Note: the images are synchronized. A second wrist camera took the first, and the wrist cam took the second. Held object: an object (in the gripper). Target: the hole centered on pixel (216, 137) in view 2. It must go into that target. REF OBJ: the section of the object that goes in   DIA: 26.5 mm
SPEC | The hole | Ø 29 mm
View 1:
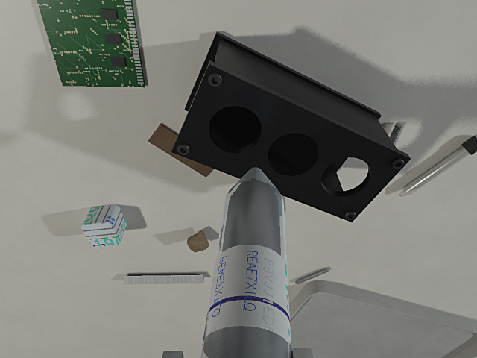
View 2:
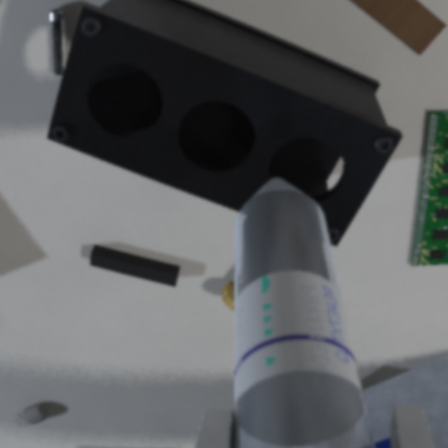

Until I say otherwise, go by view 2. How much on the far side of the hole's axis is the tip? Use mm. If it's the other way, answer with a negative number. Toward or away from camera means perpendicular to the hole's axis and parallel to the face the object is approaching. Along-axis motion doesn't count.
2.4
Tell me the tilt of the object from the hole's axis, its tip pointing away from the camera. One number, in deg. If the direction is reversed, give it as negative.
1
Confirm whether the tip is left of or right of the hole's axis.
right
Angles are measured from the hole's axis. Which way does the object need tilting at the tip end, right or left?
Right
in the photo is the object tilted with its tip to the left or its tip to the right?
left
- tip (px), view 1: (255, 172)
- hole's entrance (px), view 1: (292, 155)
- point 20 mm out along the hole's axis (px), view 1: (297, 176)
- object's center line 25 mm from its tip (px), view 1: (253, 205)
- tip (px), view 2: (276, 186)
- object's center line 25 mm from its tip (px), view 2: (280, 230)
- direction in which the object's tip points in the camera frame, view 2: [-0.11, -0.47, 0.88]
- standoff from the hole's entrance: 25.8 mm
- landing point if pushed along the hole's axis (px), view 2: (277, 150)
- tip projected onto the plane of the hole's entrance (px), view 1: (254, 145)
